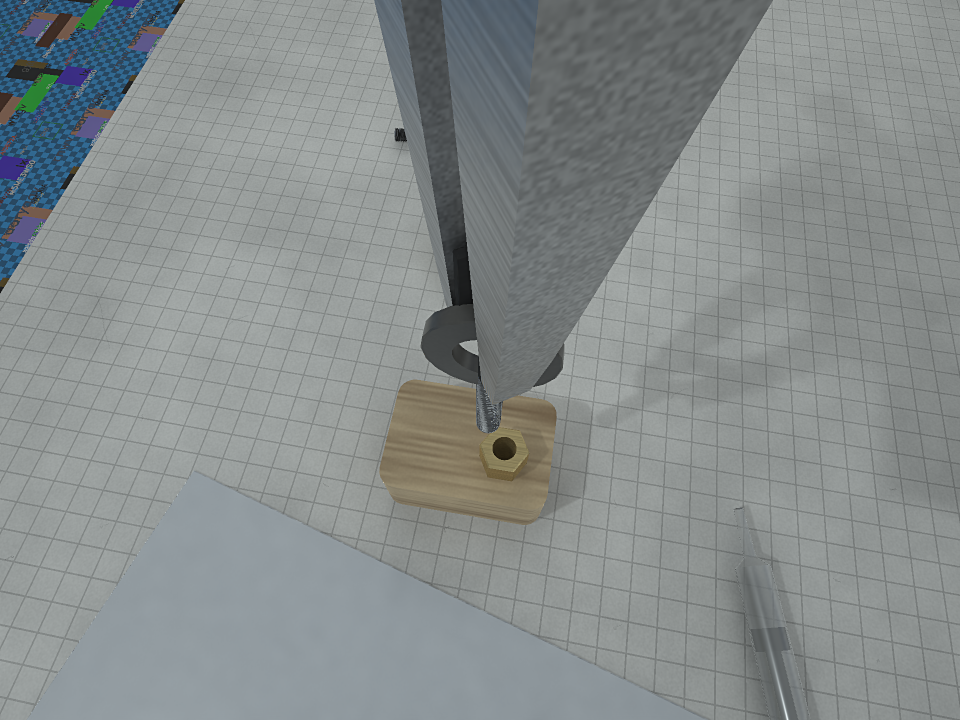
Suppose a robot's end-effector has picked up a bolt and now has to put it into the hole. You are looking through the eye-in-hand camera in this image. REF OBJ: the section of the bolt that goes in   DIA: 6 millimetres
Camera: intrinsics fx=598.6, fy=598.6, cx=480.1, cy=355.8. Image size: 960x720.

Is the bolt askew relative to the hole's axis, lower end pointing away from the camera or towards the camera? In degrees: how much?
0°

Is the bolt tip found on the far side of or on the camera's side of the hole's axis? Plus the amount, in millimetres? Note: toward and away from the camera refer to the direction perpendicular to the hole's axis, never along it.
2.3 mm to the camera's side

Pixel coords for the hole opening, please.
(504, 448)

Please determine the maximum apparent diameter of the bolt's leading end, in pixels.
24

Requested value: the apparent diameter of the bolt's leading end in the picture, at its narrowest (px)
23

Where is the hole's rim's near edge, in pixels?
(503, 460)

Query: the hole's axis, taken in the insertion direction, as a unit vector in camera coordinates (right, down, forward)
[-0.01, 0.44, 0.90]

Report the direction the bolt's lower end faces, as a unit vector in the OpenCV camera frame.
[-0.01, 0.44, 0.90]

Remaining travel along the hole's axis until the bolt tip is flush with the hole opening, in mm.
26.7 mm

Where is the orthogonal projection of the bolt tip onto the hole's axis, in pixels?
(508, 415)

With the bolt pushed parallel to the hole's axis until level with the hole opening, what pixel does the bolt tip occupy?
(486, 454)
